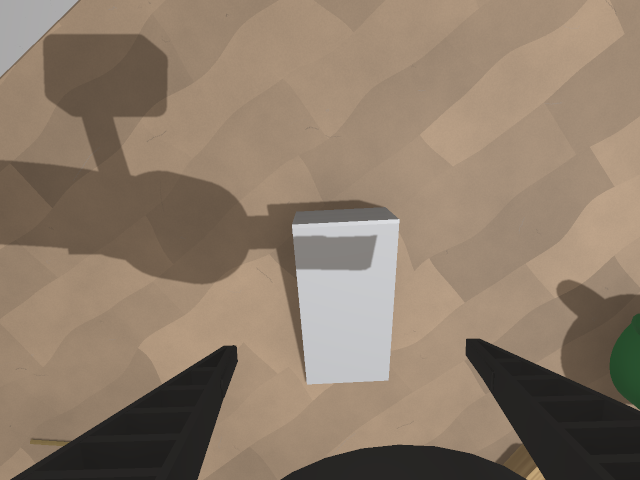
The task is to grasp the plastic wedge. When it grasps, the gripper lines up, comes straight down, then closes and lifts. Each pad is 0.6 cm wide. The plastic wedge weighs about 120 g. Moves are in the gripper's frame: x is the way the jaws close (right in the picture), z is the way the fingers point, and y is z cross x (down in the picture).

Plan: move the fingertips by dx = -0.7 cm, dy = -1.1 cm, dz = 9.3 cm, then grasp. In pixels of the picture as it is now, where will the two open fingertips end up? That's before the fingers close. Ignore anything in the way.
(255, 253) and (395, 249)

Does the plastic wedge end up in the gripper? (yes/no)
yes

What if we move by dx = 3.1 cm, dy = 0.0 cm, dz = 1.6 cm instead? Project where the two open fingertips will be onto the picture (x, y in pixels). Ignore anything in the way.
(325, 330) and (531, 324)

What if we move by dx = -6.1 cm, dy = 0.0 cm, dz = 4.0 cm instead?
(116, 313) and (296, 307)
